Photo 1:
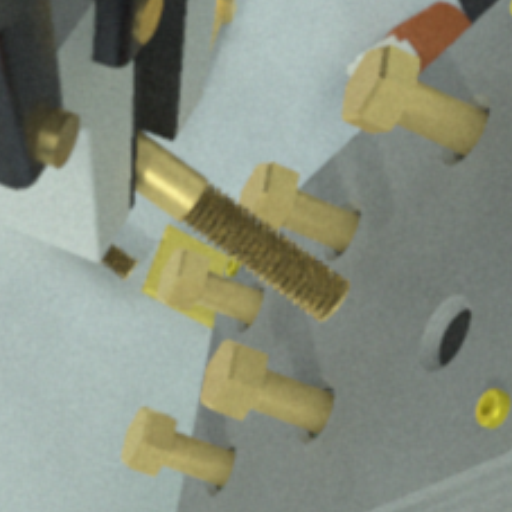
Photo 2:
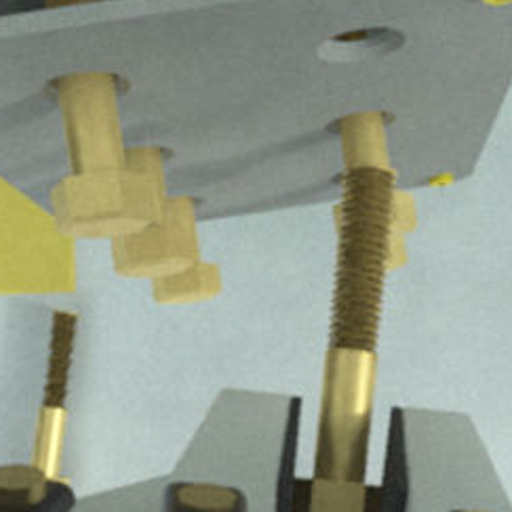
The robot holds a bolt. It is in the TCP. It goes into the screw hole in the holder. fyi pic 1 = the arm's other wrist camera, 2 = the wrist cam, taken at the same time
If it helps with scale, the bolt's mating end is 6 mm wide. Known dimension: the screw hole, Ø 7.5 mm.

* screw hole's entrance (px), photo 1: (444, 333)
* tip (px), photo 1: (334, 302)
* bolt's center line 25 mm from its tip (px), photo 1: (159, 175)
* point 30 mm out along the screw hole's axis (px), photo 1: (213, 237)
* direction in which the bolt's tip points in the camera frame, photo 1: [0.82, 0.55, 0.16]
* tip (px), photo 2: (370, 169)
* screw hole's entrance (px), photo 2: (361, 45)
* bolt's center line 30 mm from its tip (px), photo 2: (342, 440)
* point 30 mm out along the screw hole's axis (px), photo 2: (405, 322)
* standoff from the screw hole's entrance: 12.3 mm
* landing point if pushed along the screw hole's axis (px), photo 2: (353, 59)
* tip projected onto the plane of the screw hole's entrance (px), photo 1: (424, 338)

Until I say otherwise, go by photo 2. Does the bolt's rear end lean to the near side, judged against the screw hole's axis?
yes

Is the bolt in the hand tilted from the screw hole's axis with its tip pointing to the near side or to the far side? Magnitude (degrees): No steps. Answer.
far side, 2.0 deg

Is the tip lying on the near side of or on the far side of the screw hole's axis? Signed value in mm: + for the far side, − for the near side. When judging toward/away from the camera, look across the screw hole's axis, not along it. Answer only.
3.8

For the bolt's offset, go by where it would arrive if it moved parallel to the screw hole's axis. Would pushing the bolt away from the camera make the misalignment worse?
Yes

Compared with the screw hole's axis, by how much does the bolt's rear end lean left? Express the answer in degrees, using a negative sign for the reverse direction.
14.8

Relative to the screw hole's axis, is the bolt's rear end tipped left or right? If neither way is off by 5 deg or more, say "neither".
left

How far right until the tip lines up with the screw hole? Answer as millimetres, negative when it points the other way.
1.1

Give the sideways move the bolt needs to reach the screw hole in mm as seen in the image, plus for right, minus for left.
+1.1 mm
